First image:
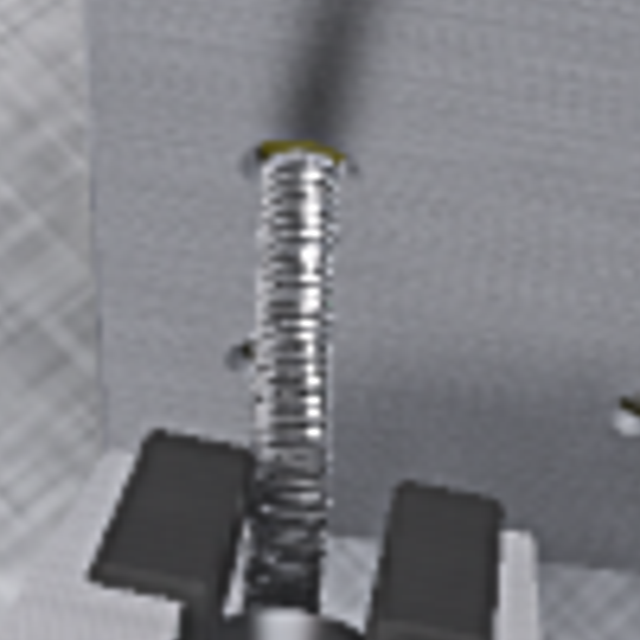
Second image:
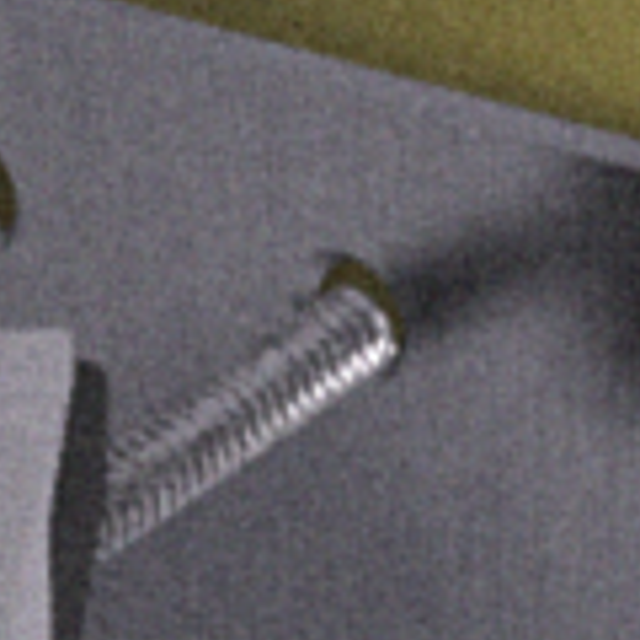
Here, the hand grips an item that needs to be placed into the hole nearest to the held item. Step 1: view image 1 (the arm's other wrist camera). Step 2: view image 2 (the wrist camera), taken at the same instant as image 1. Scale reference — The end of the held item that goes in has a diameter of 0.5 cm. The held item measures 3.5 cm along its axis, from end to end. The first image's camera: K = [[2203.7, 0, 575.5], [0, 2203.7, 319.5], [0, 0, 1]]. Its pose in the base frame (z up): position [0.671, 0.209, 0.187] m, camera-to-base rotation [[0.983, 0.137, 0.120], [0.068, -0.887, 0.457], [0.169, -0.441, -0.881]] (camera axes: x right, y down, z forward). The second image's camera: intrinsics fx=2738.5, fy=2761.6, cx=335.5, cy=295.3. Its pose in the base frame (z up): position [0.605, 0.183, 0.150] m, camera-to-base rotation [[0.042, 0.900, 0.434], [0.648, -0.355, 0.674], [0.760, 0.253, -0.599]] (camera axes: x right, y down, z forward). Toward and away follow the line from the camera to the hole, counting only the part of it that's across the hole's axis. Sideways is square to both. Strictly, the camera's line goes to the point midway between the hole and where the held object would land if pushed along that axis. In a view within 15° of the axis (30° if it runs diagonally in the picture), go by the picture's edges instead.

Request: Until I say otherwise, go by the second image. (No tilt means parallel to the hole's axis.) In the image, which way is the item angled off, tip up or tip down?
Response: Tip up

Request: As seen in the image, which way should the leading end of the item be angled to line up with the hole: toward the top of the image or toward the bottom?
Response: bottom

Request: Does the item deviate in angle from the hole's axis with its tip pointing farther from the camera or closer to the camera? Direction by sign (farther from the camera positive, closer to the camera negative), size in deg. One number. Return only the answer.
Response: -4

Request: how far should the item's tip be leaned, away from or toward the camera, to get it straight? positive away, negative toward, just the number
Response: +4°

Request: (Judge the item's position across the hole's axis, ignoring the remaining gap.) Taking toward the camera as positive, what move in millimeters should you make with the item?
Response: -0.9 mm

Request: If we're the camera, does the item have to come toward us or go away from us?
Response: away from us

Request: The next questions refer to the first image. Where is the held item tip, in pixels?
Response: (301, 168)

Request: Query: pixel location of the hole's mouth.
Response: (300, 172)

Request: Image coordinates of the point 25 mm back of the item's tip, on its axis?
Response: (285, 541)

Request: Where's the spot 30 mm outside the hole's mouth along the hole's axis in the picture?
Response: (235, 617)

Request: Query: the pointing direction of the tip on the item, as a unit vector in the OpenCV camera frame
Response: [-0.01, -0.90, 0.43]

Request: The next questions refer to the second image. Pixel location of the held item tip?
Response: (360, 328)

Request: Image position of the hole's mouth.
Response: (347, 319)

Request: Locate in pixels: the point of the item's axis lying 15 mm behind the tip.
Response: (161, 461)

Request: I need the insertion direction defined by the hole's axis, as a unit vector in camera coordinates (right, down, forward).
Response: [0.65, -0.35, 0.67]

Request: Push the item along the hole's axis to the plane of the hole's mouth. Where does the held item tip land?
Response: (364, 325)

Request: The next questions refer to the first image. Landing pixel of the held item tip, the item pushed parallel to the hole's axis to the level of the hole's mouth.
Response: (302, 163)

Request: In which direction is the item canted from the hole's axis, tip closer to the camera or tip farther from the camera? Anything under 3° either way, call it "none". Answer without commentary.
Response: none
